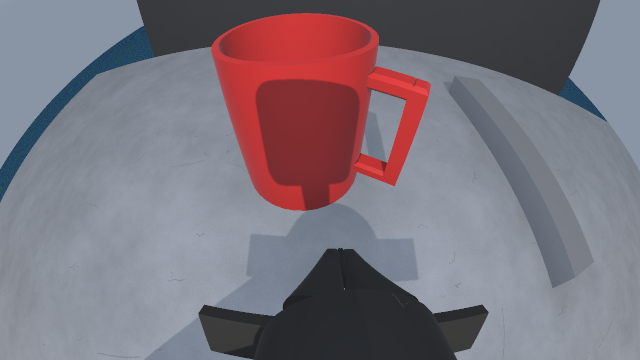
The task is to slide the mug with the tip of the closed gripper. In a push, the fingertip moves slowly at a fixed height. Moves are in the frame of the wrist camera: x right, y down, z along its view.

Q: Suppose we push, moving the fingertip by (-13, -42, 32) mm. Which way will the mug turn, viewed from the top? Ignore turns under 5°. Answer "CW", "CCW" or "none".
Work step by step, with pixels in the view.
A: The push goes from (340, 253) to (317, 177).
In the view, it goes mostly up.
The center of mass is at (308, 121). Projected to the push's height, it's at (309, 157).
The push's line passes through the center of mass.
Pushing up, through the center of mass, slides it with almost no turn.
Answer: none
